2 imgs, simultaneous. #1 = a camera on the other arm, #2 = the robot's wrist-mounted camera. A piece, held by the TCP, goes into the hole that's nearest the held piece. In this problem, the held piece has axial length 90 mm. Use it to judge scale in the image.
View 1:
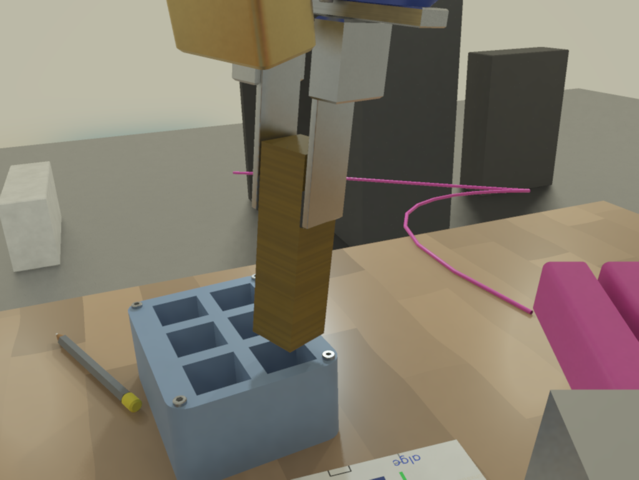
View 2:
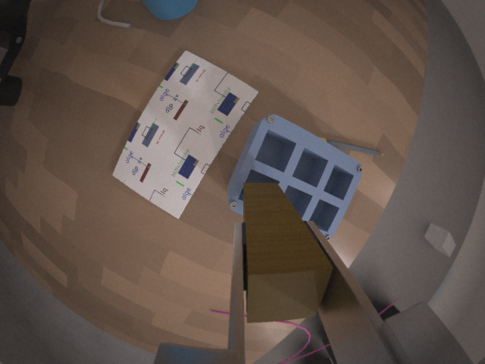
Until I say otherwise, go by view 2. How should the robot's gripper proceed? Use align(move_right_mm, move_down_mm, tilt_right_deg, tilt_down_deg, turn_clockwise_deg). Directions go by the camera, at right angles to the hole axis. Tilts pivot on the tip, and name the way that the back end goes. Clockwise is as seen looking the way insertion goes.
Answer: align(1.3, -3.8, 5, -4, 24)
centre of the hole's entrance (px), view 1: (282, 353)
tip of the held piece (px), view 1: (288, 332)
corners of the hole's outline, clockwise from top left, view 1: (248, 347), (295, 334), (317, 358), (267, 374)
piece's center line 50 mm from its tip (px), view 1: (295, 233)
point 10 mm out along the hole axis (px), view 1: (281, 334)
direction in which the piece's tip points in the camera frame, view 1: [-0.08, 0.92, 0.39]
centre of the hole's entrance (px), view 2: (259, 190)
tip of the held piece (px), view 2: (259, 198)
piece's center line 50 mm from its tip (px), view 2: (269, 234)
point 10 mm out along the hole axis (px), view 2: (261, 193)
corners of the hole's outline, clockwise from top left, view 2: (250, 169), (279, 181), (266, 210), (237, 199)
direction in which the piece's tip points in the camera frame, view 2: [-0.01, -0.26, 0.97]
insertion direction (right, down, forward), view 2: [-0.10, -0.19, 0.98]
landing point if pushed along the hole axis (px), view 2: (257, 195)
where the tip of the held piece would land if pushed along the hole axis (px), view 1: (289, 350)
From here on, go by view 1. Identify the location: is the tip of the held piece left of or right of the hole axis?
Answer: right
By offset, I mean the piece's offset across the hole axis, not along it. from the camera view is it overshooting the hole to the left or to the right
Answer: to the right
